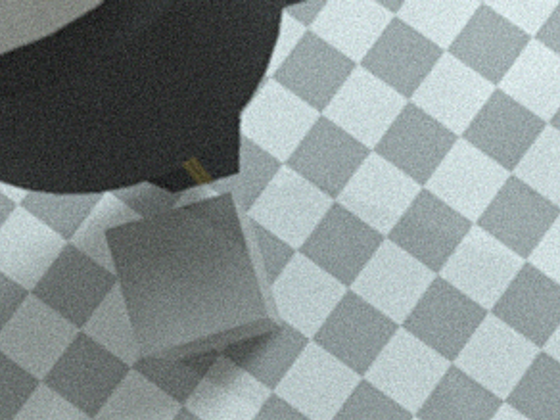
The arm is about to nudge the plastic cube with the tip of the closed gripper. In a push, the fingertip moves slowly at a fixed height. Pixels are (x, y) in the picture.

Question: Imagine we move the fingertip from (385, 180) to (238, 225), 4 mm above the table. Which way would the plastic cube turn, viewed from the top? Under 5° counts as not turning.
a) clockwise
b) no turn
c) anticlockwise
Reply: c
